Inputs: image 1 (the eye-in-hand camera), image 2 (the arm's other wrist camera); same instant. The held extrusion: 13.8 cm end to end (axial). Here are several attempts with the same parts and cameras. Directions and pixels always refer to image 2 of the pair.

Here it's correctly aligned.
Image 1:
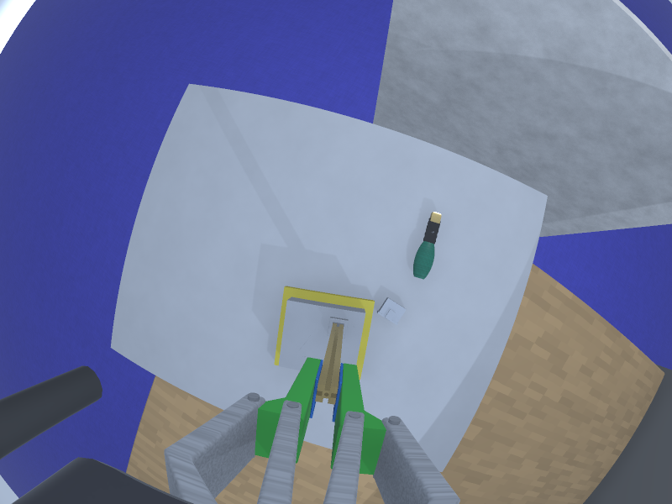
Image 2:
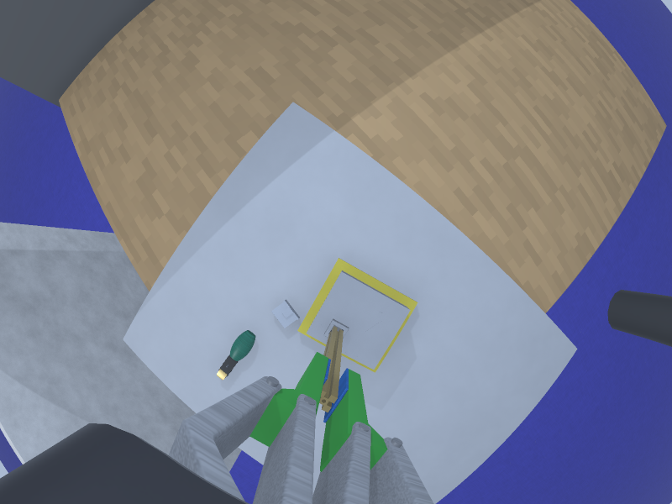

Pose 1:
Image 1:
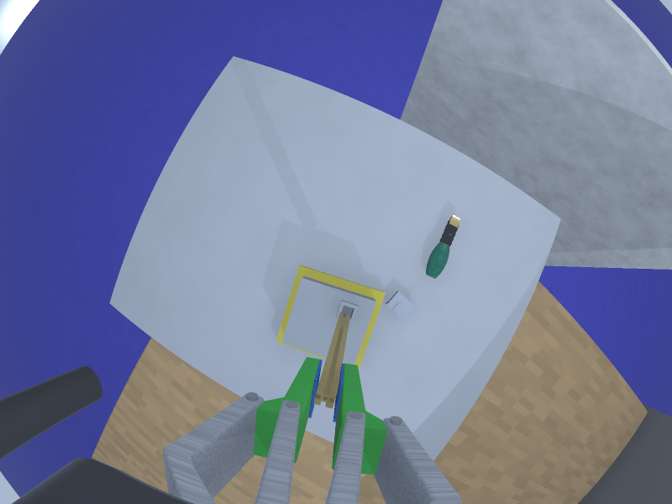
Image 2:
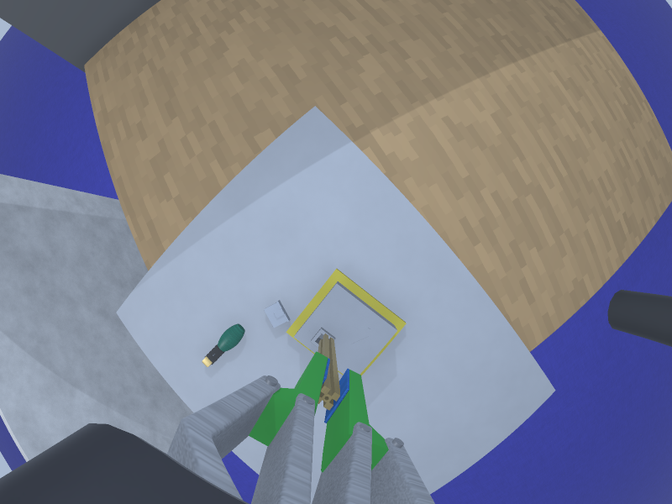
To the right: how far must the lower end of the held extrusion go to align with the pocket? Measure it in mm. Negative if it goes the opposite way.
-3.4
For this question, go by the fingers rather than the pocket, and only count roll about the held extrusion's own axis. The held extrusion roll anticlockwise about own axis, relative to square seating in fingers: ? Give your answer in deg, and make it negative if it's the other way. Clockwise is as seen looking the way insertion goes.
-6
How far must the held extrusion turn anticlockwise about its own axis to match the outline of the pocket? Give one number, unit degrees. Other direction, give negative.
-3
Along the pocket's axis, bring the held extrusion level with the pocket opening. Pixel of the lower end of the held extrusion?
(327, 337)

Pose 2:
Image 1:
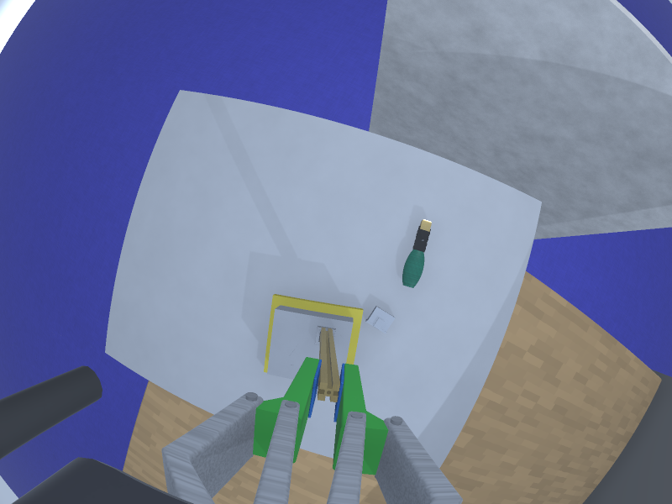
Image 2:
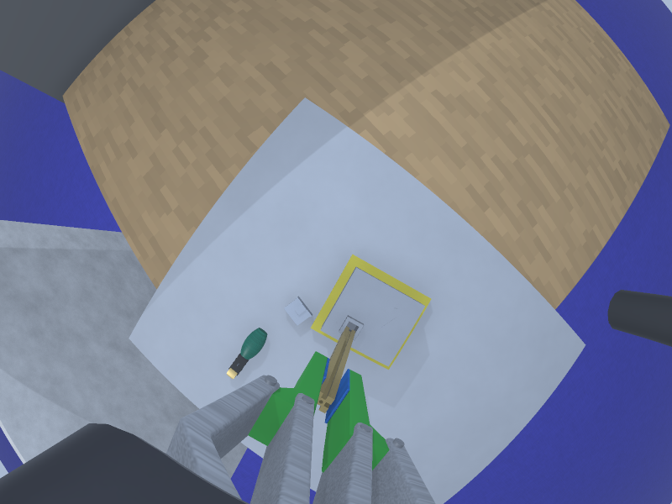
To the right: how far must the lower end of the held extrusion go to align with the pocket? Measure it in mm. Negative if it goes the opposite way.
2.7
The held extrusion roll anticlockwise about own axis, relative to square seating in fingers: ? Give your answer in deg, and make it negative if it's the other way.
0
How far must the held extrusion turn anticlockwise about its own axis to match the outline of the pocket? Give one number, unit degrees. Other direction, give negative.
0
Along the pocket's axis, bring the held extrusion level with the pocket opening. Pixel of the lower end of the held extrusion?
(348, 332)

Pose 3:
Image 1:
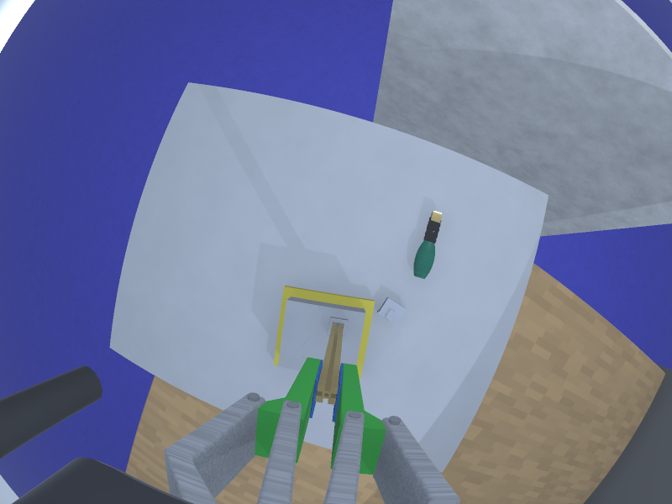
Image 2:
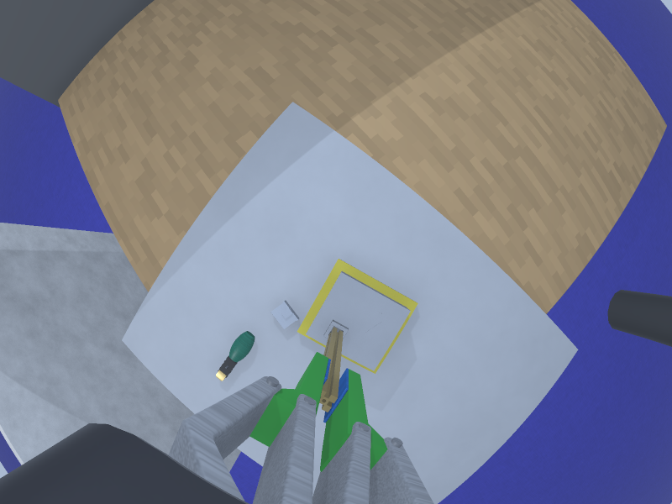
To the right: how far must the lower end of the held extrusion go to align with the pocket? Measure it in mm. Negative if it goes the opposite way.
0.0
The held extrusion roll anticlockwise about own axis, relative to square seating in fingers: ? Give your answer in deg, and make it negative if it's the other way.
0
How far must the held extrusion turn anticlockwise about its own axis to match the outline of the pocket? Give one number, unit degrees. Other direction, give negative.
0
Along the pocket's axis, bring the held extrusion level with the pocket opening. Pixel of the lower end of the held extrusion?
(335, 333)

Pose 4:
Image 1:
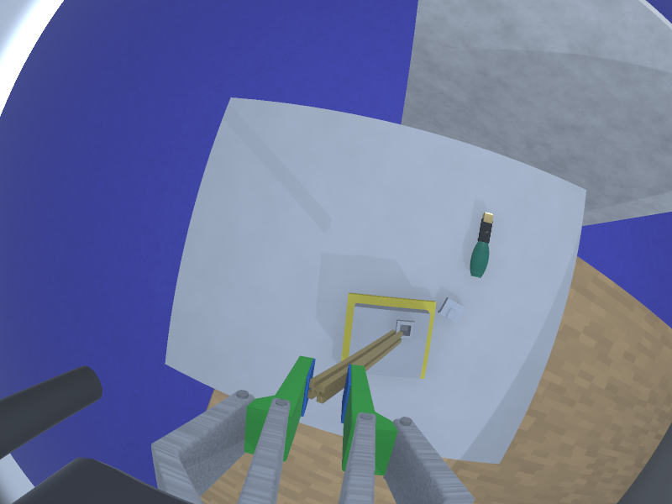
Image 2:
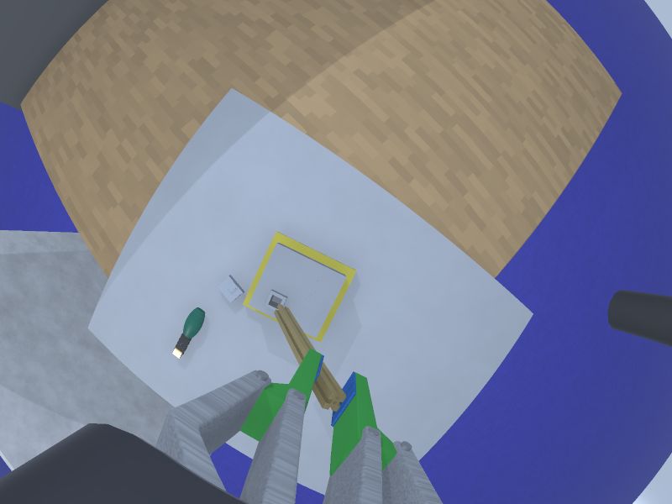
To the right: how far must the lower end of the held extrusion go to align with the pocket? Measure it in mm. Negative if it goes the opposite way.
-8.8
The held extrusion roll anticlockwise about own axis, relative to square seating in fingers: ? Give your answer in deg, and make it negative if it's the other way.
1
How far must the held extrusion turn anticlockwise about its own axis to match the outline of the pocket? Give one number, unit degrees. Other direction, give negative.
3
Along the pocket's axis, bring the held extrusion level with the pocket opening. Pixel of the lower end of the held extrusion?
(284, 305)
